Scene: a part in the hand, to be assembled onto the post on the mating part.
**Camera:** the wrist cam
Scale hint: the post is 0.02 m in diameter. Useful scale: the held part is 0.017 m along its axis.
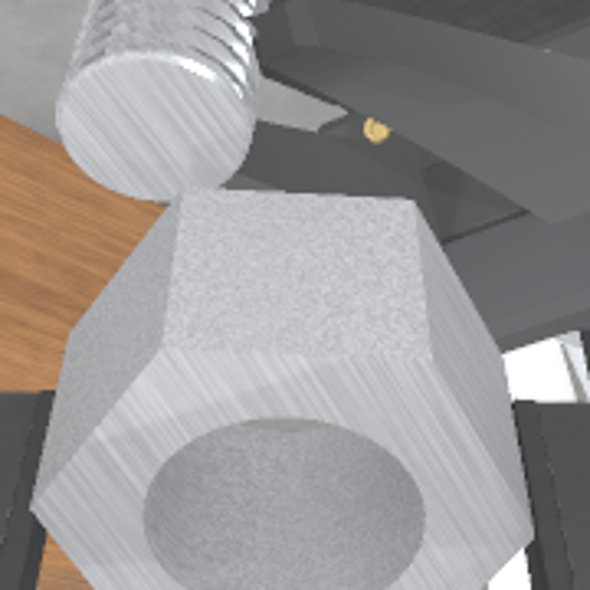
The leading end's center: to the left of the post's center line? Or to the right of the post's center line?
right

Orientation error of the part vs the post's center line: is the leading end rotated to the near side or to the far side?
far side

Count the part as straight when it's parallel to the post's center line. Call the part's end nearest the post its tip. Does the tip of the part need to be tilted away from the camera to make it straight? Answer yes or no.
no

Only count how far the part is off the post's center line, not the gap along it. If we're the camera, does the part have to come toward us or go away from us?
toward us

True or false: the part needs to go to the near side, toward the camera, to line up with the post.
True

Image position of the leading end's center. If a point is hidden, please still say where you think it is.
(286,342)

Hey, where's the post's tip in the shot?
(153,132)

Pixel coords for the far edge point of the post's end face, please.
(145,199)

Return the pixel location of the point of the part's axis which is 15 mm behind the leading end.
(284,497)

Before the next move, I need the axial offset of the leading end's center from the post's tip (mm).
20 mm

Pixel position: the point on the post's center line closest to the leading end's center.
(116,299)

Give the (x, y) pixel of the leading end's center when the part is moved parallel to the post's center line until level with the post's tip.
(298,171)
